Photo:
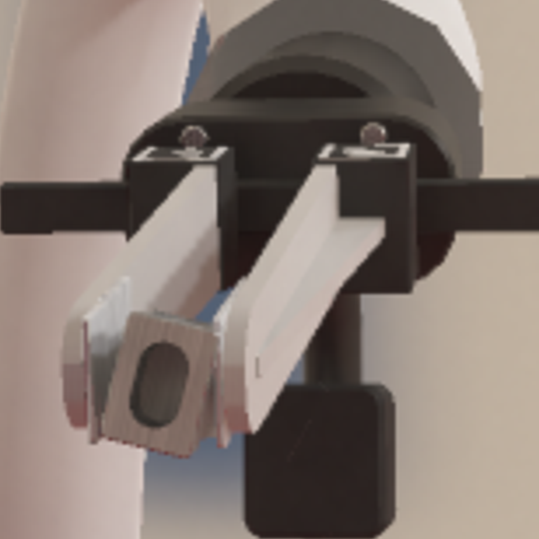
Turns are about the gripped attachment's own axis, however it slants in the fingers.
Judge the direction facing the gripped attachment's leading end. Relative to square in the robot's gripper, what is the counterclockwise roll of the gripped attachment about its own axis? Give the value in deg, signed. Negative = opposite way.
-13
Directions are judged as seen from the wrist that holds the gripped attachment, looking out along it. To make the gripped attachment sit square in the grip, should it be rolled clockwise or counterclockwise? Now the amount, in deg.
clockwise, 13°
